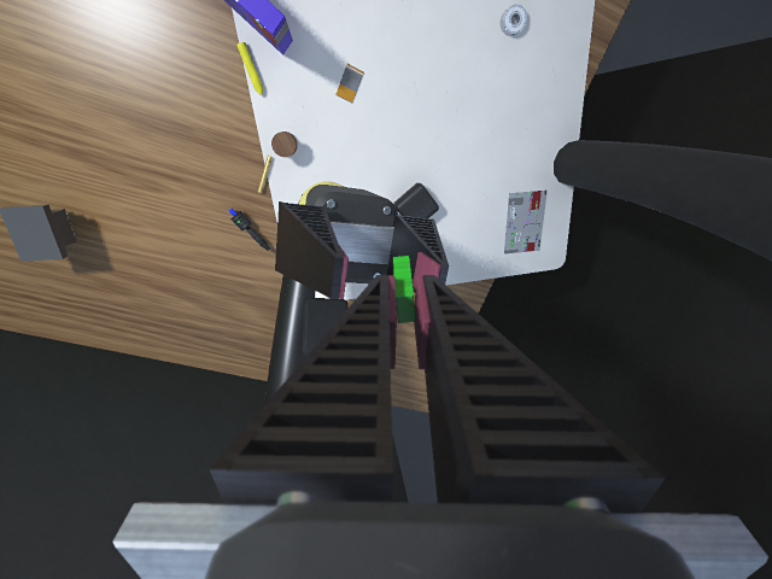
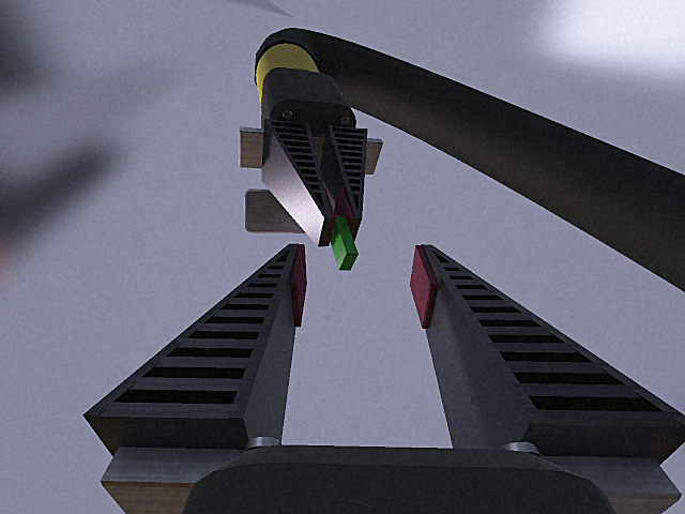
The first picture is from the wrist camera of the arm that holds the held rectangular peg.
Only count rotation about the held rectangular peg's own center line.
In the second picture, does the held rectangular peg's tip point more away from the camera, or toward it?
Toward
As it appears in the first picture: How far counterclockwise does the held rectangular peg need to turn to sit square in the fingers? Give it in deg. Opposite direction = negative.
-7
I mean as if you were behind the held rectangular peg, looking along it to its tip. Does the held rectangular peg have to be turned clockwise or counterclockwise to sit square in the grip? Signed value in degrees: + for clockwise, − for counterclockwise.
7
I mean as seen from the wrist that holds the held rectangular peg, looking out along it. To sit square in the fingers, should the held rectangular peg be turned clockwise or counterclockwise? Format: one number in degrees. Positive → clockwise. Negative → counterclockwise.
7
